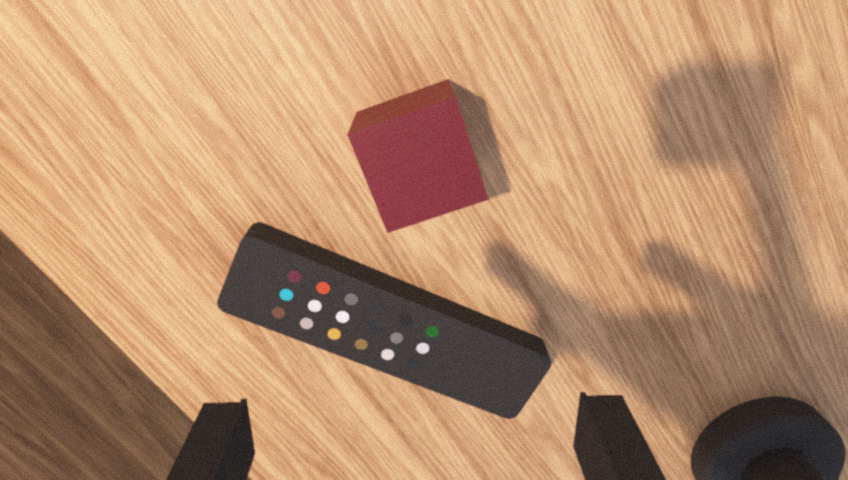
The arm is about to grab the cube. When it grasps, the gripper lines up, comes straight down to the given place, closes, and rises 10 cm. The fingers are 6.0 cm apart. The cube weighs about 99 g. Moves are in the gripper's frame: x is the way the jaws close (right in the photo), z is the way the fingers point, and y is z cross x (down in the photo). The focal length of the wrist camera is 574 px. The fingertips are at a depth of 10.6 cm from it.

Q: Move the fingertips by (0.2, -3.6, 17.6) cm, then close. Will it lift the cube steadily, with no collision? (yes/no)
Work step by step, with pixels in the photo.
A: Open fingertips: (347, 81) and (483, 80)
Their height above the table: 2.8 cm
Way in: clear.
The fingers overlap it by 2.0 cm from their tips.
They only catch its edge, so the first finger pushes it aside.
Answer: no

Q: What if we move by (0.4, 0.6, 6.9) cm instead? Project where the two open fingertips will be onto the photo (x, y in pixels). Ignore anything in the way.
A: (325, 278) and (526, 275)

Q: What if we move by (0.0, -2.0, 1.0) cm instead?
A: (251, 303) and (572, 298)

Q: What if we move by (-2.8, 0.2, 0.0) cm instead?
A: (102, 439) and (427, 432)

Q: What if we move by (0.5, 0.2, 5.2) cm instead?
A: (319, 296) and (542, 293)
